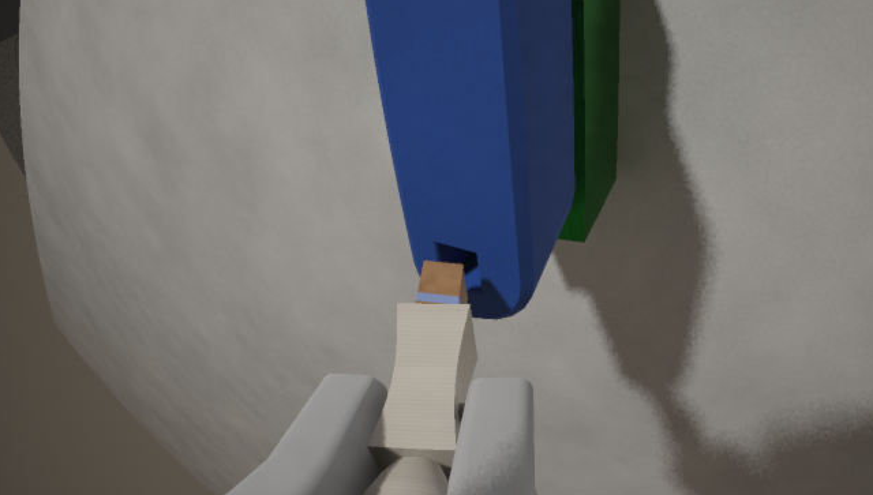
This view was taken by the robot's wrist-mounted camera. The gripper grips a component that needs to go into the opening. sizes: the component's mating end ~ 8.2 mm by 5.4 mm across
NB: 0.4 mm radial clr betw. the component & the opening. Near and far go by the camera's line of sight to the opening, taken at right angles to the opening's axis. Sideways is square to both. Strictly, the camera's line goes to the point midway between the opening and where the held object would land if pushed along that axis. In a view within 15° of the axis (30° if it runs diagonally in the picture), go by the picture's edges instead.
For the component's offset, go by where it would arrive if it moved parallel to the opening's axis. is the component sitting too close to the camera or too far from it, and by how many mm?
too close to the camera, 1.1 mm
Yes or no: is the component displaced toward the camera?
Yes
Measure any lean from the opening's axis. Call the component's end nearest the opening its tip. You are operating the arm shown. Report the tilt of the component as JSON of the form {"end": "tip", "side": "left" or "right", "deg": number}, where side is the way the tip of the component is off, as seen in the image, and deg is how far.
{"end": "tip", "side": "left", "deg": 17}
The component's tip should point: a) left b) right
b
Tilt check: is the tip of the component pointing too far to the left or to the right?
left
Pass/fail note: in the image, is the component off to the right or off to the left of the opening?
Off to the left
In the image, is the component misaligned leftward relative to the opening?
Yes
